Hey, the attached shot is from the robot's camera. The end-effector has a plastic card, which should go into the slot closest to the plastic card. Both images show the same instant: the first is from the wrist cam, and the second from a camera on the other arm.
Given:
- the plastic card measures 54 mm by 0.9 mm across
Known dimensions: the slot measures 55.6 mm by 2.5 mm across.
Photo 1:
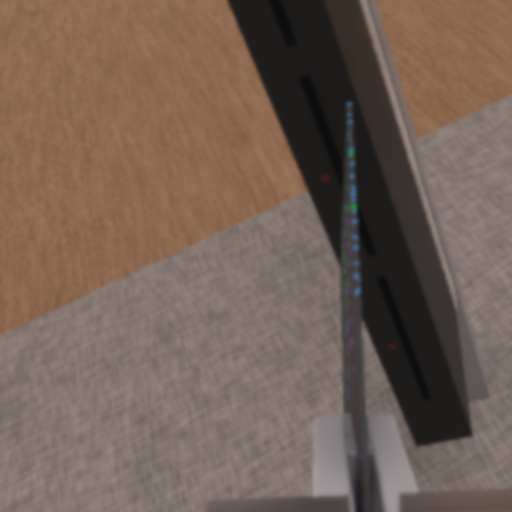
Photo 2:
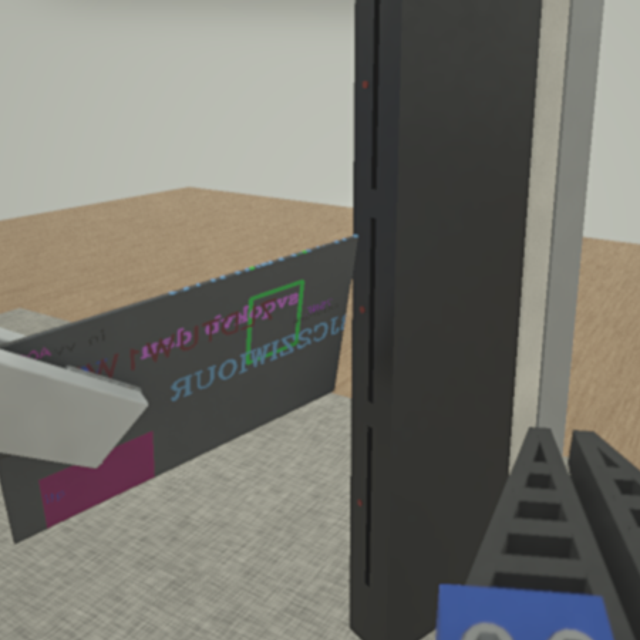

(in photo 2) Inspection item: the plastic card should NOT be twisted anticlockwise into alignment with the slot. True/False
False
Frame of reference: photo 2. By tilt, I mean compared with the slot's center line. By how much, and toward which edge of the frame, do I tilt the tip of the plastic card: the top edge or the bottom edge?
6° toward the bottom edge
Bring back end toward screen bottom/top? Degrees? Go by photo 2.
Toward screen top, 6°
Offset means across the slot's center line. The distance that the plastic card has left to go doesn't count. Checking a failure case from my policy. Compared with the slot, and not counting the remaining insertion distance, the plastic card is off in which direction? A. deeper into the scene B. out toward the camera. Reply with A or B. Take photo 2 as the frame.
B
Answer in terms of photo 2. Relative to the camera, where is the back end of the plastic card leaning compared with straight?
Away from the camera
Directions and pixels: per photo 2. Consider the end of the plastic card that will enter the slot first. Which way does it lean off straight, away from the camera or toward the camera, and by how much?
Toward the camera, 2°
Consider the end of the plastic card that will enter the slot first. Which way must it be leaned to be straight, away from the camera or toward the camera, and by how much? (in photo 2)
Away from the camera, 2°
